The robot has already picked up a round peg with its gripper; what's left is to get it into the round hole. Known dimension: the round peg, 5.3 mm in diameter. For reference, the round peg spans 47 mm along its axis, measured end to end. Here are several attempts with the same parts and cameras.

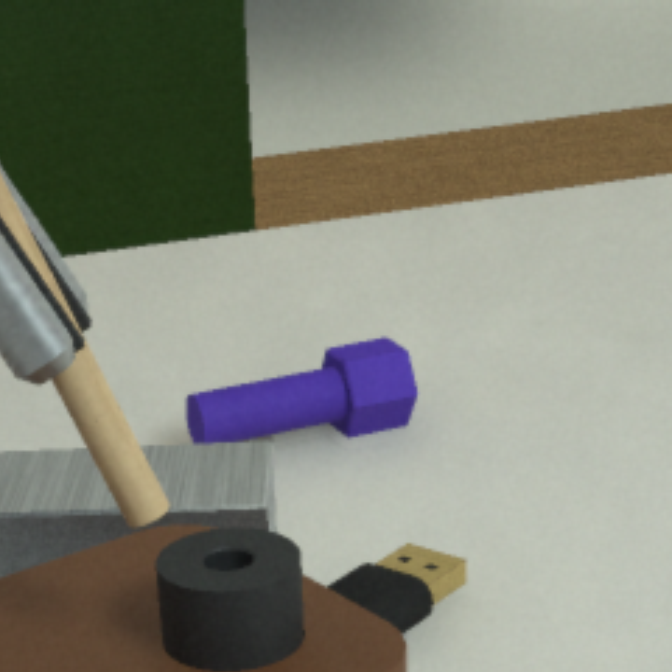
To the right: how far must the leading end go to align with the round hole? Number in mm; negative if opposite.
8.8

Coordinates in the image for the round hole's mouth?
[228, 558]

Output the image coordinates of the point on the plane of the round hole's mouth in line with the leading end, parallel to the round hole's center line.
[154, 580]

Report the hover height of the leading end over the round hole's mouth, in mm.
8.4

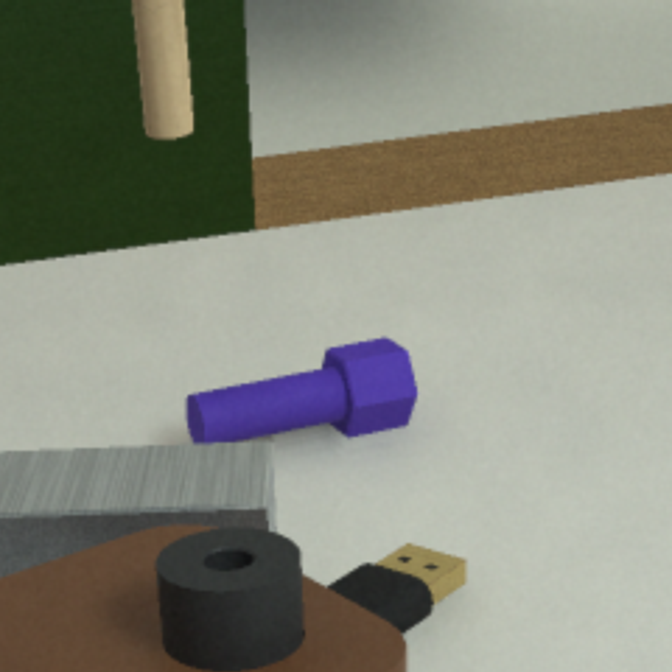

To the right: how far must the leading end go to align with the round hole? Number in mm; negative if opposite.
3.2

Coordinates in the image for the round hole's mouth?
[228, 558]

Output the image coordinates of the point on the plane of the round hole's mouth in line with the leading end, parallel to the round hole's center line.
[199, 525]

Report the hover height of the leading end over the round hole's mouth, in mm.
46.9

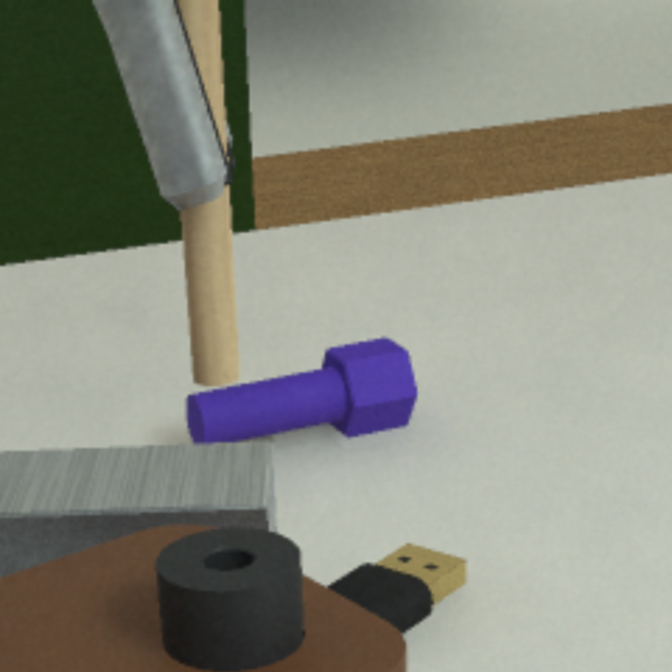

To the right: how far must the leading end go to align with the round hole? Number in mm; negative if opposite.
0.0

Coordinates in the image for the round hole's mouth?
[228, 558]

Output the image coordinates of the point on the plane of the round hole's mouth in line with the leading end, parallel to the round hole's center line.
[228, 558]

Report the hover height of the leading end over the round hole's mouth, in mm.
22.2
